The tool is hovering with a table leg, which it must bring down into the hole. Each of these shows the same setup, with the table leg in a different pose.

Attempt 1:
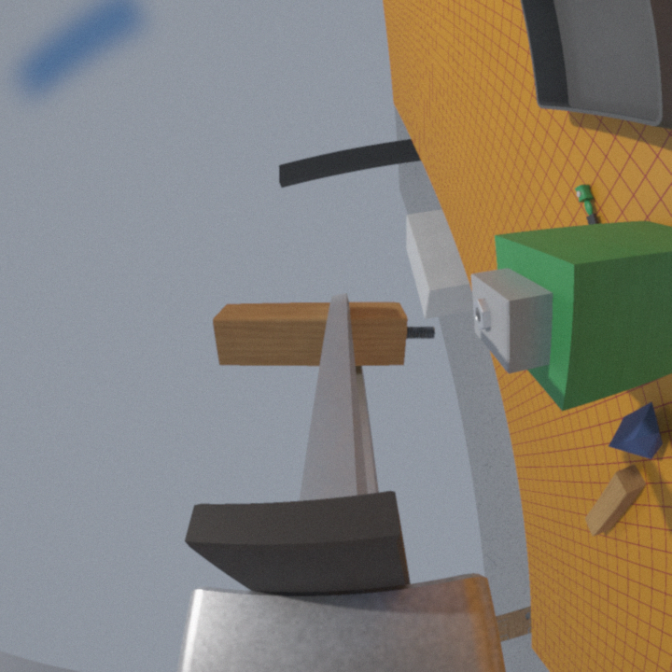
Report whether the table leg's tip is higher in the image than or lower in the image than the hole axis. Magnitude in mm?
4.2 mm lower
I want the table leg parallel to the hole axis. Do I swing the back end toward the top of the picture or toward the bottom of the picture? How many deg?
10° down
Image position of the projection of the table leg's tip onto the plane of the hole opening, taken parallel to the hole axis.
(480, 323)
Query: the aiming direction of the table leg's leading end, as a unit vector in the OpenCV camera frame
[1.00, 0.00, -0.01]

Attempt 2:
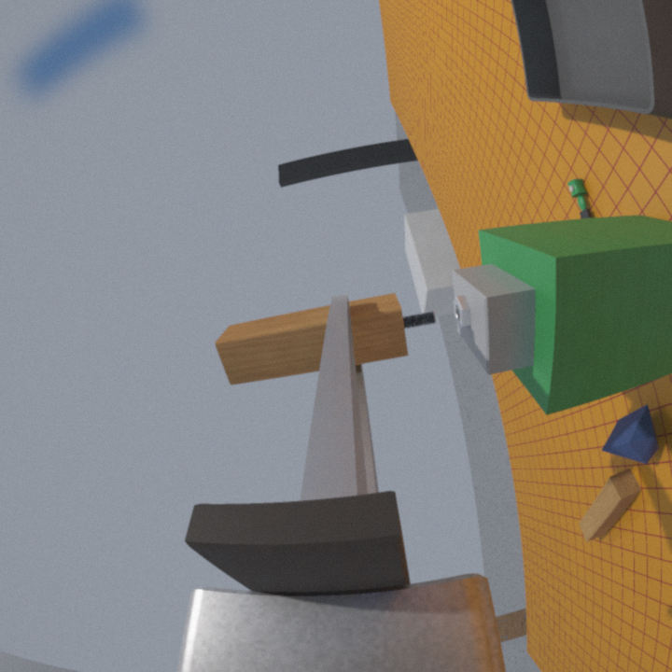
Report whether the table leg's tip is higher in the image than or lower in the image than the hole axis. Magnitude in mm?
0.0 mm
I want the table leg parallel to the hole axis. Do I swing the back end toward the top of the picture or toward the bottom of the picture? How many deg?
0°
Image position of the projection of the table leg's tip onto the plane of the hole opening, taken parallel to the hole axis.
(457, 313)
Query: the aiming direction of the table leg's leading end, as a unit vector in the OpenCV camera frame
[0.98, -0.18, -0.12]

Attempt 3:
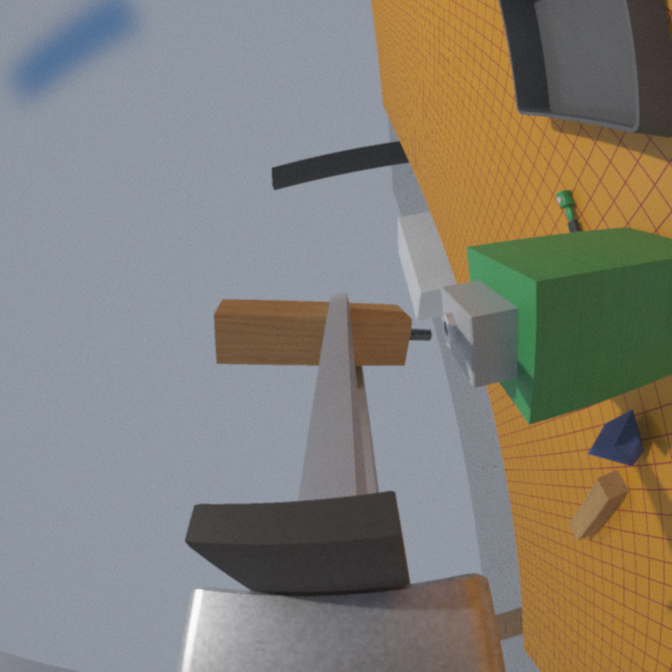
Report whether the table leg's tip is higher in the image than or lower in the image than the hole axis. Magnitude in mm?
1.4 mm lower
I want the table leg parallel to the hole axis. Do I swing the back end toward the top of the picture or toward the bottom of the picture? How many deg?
11° down
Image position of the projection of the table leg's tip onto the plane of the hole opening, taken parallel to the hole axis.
(445, 331)
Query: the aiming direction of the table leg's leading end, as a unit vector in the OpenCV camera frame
[0.99, 0.02, 0.17]

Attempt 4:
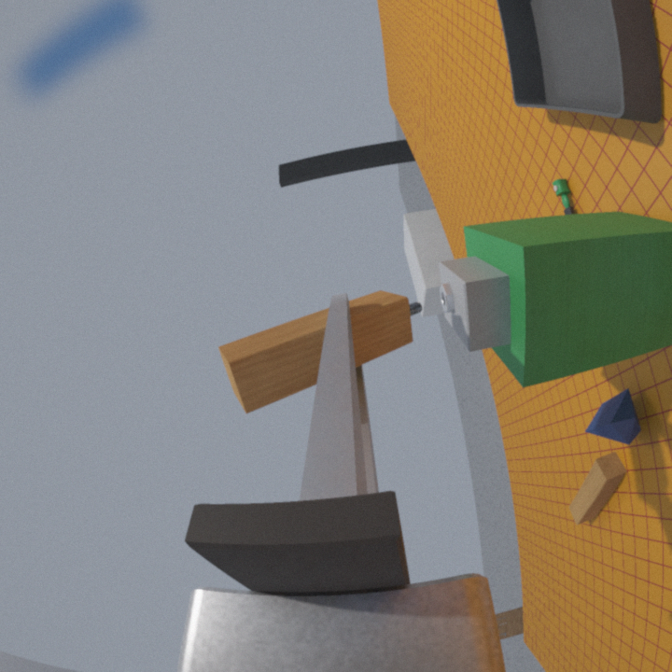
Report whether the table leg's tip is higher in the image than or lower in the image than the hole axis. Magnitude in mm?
1.7 mm lower
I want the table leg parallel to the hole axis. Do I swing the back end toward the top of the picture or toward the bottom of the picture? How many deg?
9° up
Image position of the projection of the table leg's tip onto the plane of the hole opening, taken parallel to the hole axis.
(443, 302)
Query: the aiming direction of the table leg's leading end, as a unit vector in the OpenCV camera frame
[0.86, -0.33, 0.40]
